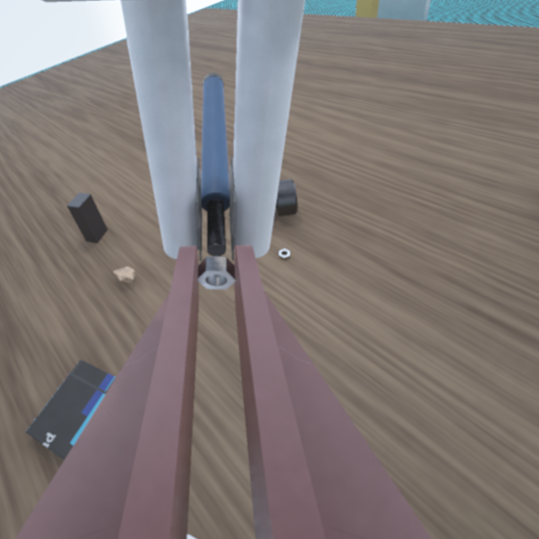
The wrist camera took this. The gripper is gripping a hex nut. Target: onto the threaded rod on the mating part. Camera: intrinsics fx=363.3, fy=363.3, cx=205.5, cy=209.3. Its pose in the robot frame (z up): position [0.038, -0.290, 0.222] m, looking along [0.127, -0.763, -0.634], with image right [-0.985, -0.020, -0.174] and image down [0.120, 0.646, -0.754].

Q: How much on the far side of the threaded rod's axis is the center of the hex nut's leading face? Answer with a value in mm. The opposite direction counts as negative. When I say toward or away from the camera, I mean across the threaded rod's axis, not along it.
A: 1.4

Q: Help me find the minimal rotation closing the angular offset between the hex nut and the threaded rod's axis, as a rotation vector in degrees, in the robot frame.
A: [2, 0, 3]

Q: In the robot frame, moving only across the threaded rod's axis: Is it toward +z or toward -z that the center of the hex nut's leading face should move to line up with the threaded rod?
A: +z

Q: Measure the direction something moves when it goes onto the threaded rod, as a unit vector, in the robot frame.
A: [0.00, -1.00, 0.09]

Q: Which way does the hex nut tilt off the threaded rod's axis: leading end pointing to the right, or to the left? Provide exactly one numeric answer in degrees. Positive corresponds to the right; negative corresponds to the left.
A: 2

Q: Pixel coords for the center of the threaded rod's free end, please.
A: (216, 251)

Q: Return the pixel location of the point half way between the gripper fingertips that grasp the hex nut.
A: (216, 265)

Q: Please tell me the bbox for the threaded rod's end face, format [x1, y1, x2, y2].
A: [207, 244, 226, 257]

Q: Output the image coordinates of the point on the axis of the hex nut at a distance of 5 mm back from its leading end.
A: (216, 280)

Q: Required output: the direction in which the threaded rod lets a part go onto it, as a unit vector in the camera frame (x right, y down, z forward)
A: [0.01, -0.71, 0.71]

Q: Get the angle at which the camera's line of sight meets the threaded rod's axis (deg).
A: 52

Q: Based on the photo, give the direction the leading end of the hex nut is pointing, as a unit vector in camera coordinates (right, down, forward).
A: [0.05, -0.74, 0.67]

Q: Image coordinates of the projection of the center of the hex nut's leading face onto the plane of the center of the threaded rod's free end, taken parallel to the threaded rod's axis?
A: (216, 254)

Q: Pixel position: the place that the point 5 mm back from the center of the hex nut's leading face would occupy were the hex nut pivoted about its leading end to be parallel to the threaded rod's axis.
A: (217, 279)

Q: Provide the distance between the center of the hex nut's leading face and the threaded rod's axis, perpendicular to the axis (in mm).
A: 1.4
